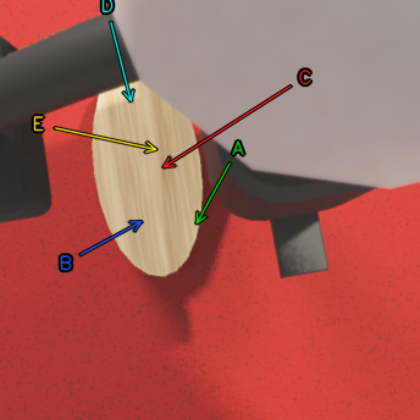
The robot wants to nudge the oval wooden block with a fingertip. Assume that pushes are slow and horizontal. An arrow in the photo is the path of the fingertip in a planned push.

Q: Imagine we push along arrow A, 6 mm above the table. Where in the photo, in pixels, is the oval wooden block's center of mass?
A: (148, 172)

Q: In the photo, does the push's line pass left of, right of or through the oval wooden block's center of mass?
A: Right of it

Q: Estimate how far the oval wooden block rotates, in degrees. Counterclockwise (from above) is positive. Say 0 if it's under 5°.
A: -19
